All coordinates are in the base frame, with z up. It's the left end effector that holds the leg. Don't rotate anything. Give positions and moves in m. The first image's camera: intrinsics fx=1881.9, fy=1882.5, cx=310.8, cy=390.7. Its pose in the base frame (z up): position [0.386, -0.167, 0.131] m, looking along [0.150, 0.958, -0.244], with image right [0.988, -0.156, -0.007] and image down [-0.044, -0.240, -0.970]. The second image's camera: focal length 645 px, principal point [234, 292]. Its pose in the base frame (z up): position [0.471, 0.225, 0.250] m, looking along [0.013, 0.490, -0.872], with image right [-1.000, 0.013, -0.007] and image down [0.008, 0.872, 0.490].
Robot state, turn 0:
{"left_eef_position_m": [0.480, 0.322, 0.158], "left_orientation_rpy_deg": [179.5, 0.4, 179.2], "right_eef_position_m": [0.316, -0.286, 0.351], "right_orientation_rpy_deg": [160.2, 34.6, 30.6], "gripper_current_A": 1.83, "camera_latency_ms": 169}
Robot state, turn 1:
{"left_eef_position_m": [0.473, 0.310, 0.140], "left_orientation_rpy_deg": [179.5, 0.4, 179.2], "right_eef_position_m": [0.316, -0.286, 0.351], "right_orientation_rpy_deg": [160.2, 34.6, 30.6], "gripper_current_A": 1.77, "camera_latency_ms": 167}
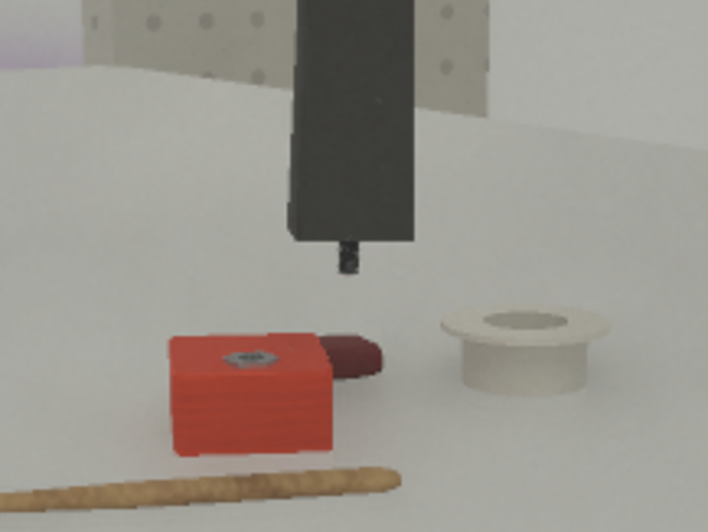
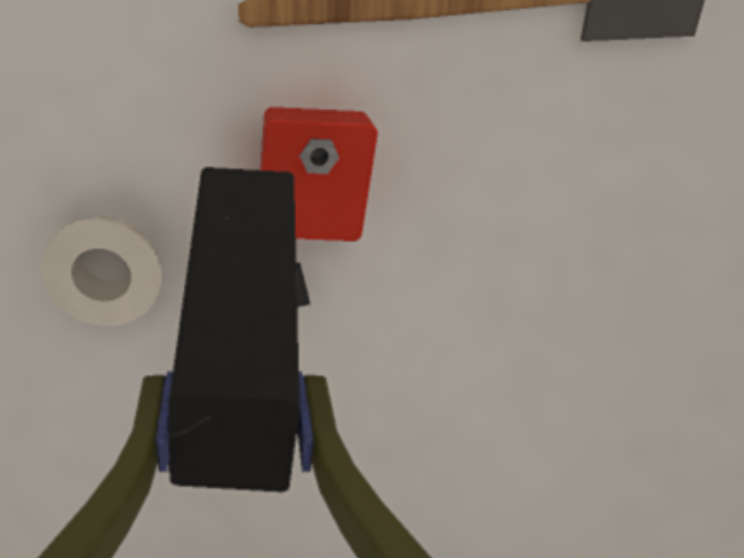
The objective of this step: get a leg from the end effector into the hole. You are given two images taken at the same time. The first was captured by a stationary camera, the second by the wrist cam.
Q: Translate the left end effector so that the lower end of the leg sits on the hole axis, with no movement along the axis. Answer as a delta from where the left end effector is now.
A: [-0.027, -0.009, 0.000]
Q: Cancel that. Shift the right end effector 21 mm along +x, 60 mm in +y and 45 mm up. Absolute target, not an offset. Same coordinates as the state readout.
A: [0.337, -0.226, 0.396]
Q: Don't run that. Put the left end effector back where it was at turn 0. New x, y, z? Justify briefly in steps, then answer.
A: Now at [0.473, 0.310, 0.140]
Move by [0.007, 0.012, 0.018]
x: 0.473 + 0.007 = 0.480
y: 0.310 + 0.012 = 0.322
z: 0.140 + 0.018 = 0.158
Answer: [0.480, 0.322, 0.158]
